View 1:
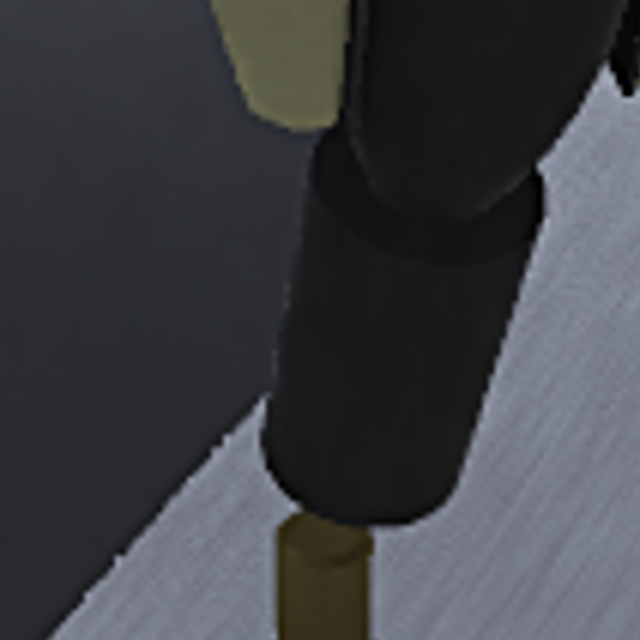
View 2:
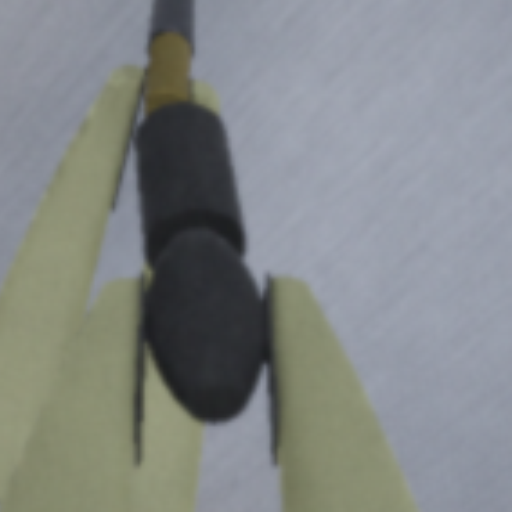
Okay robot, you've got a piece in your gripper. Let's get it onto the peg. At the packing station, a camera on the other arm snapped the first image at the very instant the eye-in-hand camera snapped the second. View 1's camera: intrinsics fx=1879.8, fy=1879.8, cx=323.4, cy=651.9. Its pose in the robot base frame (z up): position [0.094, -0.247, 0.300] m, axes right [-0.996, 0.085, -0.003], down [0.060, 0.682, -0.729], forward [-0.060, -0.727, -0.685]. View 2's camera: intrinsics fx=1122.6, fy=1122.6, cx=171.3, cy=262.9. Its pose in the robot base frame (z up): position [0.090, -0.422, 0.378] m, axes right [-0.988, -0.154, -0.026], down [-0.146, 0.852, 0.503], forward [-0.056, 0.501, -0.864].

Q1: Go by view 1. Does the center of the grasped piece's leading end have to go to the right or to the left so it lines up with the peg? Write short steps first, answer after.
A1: Leading end at (360, 452), peg at (323, 530)
Gap along the axis ≈ 7.8 mm
Pushed straight on, it lands at (359, 538)
Its miss has a component of 36.3 px to the right
Scale that way ≈ 13.6 px/mm
Offset = 36.3 / 13.6 = 2.7 mm
Final answer: Left

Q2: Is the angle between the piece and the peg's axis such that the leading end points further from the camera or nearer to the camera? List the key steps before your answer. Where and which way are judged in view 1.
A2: If it were straight, the piece would be seen about 54° from end-on
It's seen about 42° from end-on
Its tail end leans 54 - 42 = 12° nearer to the camera, so its leading end points further from the camera
Final answer: Further
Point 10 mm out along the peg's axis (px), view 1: (323, 419)
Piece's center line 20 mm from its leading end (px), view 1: (414, 240)
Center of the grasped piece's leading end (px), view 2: (180, 139)
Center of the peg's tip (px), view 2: (166, 110)
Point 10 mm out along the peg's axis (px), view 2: (164, 135)
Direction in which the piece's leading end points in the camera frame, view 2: [-0.08, -0.69, 0.72]
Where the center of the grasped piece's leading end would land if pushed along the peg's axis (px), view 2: (181, 119)
